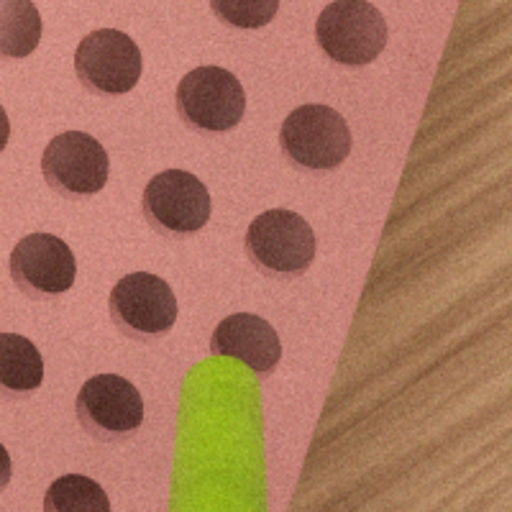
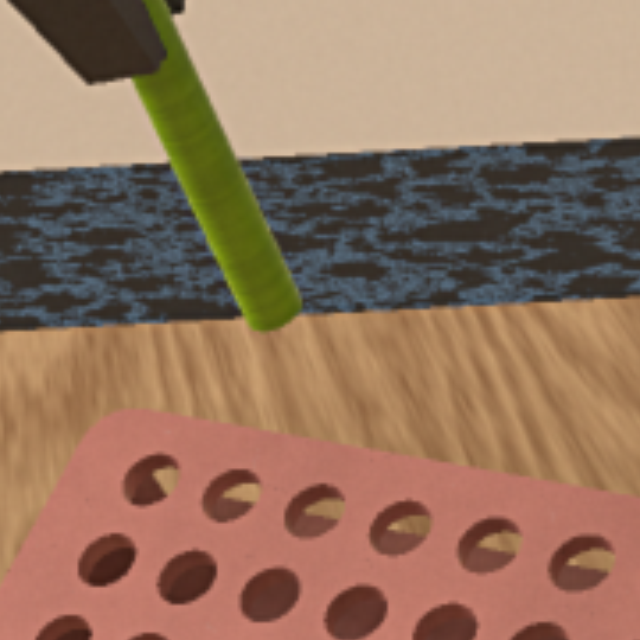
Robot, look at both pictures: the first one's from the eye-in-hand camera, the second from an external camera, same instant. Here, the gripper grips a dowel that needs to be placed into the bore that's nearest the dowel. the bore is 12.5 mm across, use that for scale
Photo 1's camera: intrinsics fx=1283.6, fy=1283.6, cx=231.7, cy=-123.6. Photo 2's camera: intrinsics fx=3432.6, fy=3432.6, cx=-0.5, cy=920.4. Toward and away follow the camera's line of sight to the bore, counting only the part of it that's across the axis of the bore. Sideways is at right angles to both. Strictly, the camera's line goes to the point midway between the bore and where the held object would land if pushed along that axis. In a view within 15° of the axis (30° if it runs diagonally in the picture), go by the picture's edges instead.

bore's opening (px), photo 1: (280, 244)
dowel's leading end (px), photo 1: (220, 396)
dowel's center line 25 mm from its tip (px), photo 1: (218, 494)
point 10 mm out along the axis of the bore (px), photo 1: (271, 262)
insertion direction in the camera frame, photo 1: [0.18, -0.01, 0.98]
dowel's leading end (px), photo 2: (274, 311)
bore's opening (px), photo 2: (400, 528)
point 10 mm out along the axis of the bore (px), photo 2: (381, 497)
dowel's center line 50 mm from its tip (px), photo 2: (167, 82)
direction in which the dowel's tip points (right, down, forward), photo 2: [0.40, 0.63, 0.67]
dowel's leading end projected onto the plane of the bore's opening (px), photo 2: (401, 520)
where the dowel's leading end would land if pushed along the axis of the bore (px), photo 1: (289, 244)

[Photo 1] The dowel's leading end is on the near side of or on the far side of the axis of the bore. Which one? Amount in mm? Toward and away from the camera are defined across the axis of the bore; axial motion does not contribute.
near side, 1 mm

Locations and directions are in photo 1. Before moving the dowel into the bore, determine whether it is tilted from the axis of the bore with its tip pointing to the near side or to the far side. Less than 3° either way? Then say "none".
far side

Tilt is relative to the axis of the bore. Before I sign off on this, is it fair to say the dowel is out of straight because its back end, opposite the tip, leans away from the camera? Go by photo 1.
No

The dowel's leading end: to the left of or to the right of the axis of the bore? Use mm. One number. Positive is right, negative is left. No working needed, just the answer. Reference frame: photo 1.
1

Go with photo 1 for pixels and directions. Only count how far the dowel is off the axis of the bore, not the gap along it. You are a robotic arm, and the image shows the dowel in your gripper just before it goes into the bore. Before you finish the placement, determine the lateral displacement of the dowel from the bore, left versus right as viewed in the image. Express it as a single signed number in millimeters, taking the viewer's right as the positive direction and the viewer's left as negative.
+1 mm

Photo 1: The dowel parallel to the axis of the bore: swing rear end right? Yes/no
no

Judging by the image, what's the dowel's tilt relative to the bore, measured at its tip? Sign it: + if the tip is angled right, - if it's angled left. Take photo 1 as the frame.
-9.0°

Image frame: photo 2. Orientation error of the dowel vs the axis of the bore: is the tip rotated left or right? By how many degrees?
left, 4.9°

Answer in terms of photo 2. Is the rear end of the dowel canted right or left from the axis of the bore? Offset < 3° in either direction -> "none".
right
